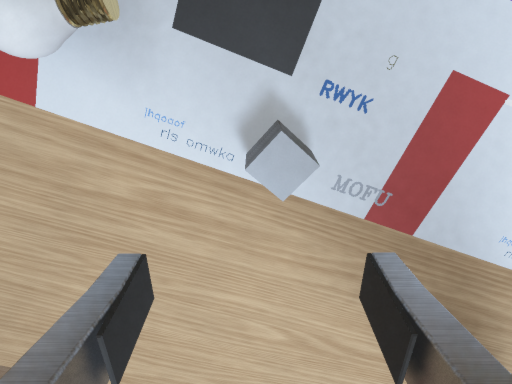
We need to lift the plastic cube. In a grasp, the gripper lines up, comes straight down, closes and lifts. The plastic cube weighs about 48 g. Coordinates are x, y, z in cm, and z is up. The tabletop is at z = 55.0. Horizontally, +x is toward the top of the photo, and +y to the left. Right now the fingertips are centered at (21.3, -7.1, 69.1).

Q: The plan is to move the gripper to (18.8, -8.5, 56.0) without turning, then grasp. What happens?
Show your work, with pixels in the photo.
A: Open fingertips: (222, 194) and (325, 193)
Their height above the table: 1.0 cm
Way in: clear.
The fingers overlap it by 2.8 cm from their tips.
They only catch its edge, so the first finger pushes it aside.
Answer: A finger catches its edge, and pushes it aside.

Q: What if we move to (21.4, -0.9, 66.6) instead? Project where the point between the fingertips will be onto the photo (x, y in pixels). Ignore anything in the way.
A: (129, 240)

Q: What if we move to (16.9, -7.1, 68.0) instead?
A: (256, 331)
